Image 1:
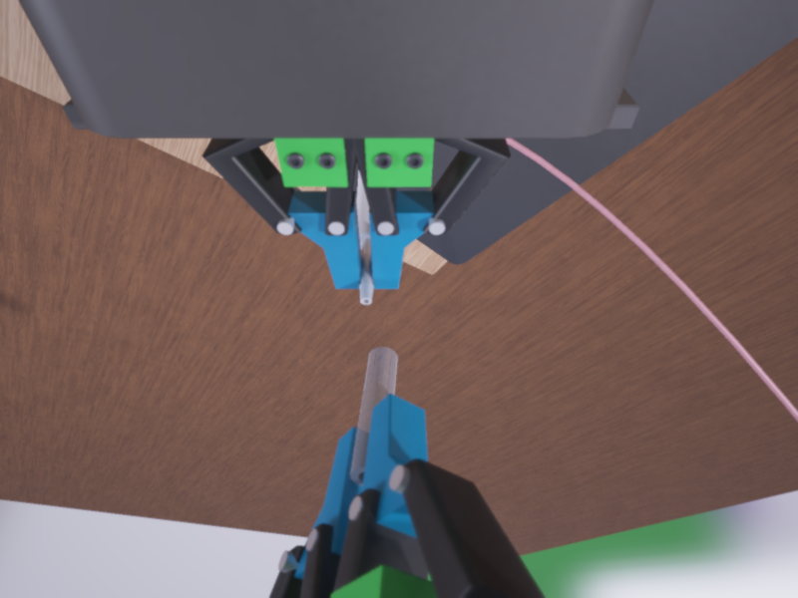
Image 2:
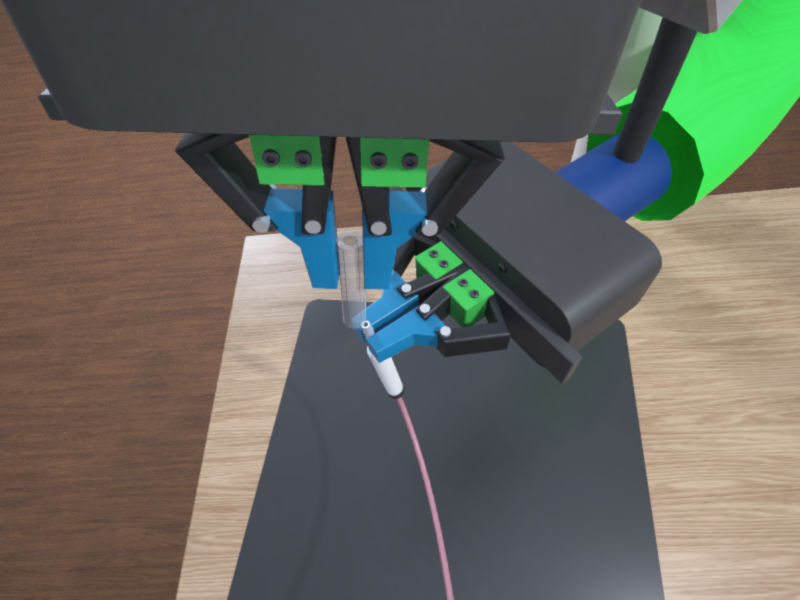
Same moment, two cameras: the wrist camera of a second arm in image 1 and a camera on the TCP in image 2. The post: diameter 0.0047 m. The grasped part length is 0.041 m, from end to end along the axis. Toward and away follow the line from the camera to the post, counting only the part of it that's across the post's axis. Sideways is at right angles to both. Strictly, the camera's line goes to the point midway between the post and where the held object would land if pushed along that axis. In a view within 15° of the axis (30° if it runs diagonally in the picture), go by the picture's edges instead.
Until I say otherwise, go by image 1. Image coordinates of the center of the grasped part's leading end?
(383, 356)
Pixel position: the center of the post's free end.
(366, 301)
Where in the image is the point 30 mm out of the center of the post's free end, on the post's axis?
(363, 384)
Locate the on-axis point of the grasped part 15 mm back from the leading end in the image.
(378, 393)
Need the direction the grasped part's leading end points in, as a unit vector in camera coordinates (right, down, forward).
[0.06, -0.62, 0.78]
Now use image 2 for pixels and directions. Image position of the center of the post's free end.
(365, 324)
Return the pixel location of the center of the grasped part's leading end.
(354, 320)
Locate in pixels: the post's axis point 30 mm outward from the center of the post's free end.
(349, 289)
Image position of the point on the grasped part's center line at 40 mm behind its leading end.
(350, 243)
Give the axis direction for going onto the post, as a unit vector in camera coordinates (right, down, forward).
[0.14, 0.49, 0.86]
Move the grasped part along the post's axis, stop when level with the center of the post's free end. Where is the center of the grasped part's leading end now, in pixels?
(364, 339)
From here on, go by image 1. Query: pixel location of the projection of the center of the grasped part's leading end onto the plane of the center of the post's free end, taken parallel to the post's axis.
(383, 308)
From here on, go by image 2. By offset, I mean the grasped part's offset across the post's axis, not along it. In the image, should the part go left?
No
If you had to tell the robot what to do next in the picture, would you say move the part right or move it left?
I'd say move it right.
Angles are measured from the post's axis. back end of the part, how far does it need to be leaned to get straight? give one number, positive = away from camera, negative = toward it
-7°
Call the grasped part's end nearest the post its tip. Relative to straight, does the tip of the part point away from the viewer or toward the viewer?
toward
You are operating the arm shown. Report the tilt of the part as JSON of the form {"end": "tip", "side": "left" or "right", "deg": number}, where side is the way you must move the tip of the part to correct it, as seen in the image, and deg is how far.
{"end": "tip", "side": "right", "deg": 14}
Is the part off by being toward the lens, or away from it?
Toward the lens, 6.5 mm.
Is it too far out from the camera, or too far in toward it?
Too far in toward the camera, 6.5 mm.
